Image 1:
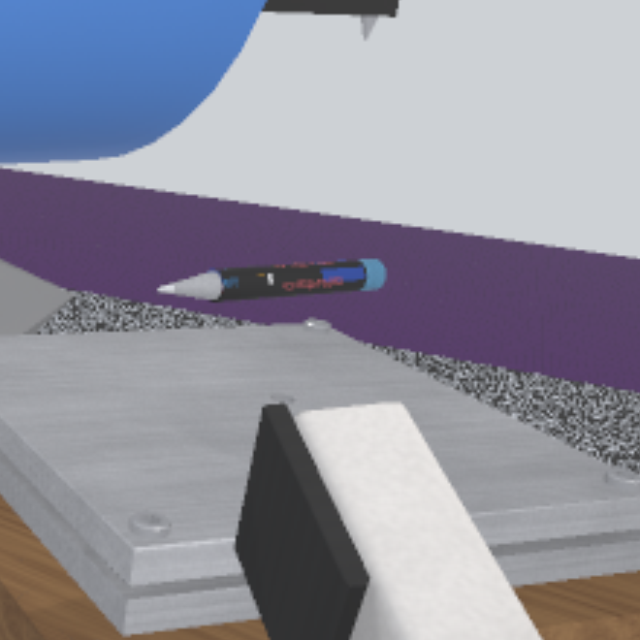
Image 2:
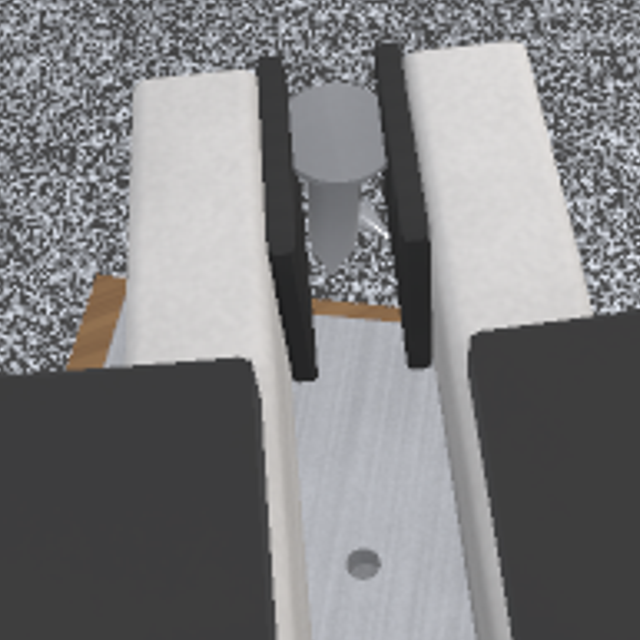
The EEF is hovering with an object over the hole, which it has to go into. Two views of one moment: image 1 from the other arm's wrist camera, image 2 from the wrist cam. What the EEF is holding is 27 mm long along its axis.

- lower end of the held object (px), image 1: (365, 39)
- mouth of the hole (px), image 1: (282, 398)
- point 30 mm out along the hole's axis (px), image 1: (306, 261)
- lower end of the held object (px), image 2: (332, 272)
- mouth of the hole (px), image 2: (363, 564)
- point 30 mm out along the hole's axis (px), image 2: (350, 483)
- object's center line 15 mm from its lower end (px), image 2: (334, 199)
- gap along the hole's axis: 74.1 mm
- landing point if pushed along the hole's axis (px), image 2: (368, 538)
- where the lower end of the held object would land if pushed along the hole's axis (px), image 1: (300, 397)
